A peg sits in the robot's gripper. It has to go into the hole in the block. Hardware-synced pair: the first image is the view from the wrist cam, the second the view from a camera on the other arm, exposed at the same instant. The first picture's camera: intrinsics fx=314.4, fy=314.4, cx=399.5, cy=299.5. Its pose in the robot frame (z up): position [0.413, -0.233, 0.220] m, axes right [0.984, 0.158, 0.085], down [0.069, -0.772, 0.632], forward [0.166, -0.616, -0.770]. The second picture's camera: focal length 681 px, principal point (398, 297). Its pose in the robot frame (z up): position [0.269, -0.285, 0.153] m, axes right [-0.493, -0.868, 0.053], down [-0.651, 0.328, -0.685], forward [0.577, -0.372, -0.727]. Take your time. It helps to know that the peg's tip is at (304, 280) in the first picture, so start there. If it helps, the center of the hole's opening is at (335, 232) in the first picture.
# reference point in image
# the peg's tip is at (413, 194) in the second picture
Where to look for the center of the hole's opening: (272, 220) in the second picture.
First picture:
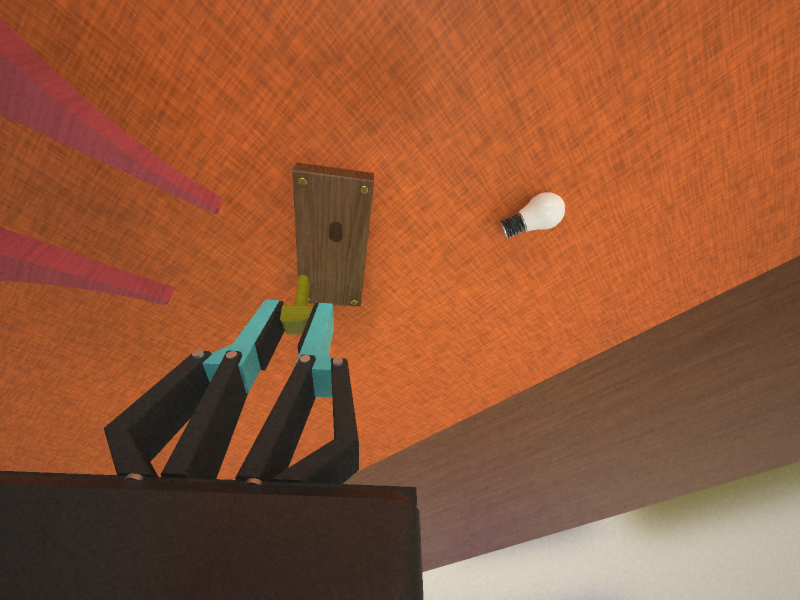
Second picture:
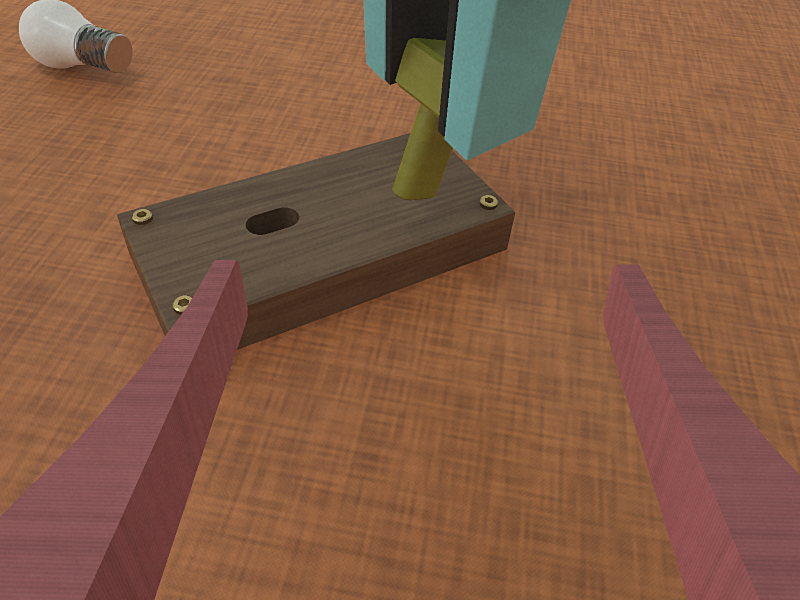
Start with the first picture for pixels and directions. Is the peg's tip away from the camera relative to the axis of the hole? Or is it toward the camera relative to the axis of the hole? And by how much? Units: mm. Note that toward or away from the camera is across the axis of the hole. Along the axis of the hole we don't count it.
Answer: Away, 34.0 mm
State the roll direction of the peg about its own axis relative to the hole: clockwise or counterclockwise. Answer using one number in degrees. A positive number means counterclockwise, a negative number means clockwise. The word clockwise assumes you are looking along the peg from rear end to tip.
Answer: 5
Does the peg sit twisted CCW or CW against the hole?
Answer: It sits twisted 5° CCW.
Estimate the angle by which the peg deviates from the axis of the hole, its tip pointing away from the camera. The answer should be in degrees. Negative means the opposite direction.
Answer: -16
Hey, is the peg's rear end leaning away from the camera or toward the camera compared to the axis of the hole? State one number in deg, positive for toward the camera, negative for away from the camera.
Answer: -16
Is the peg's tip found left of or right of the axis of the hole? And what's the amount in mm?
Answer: Left, 13.1 mm
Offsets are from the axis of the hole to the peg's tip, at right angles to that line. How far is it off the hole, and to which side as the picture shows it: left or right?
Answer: 13.1 mm to the left
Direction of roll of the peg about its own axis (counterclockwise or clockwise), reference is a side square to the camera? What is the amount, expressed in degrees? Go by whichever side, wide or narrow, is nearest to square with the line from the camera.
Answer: Counterclockwise, 12°
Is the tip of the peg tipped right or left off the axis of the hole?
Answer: Left
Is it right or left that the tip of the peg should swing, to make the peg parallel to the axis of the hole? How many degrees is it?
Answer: Right, 5°
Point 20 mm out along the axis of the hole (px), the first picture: (333, 248)
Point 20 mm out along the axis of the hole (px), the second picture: (266, 157)
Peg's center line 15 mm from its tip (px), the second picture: (432, 140)
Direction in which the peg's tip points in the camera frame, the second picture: [-0.29, 0.77, 0.57]
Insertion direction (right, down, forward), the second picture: [-0.05, 0.69, 0.73]
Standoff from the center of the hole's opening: 11.4 mm
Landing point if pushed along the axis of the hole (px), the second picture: (410, 228)
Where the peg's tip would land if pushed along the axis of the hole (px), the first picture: (306, 270)
